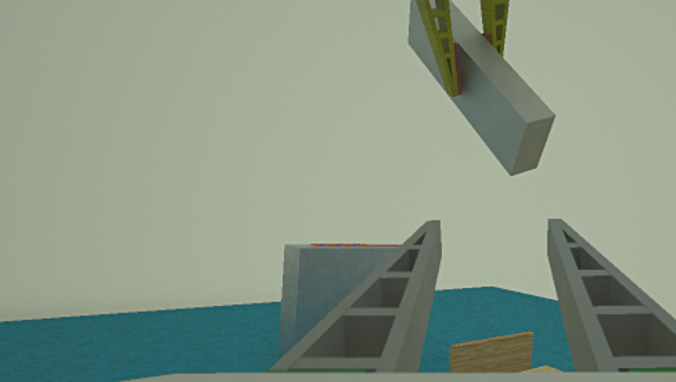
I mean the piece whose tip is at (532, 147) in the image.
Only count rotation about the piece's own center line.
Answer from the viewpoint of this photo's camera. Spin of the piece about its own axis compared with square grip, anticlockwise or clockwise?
clockwise
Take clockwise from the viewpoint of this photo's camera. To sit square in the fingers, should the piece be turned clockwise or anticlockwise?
anticlockwise
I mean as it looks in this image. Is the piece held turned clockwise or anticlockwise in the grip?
clockwise
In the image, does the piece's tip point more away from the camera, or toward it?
toward
